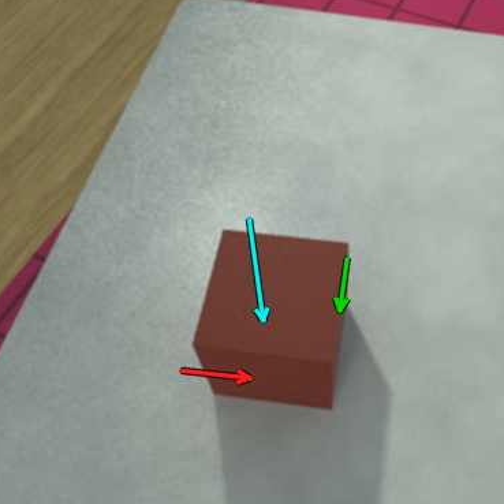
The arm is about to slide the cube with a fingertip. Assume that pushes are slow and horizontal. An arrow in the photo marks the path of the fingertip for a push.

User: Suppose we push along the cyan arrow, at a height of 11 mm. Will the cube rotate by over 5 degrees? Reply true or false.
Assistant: true
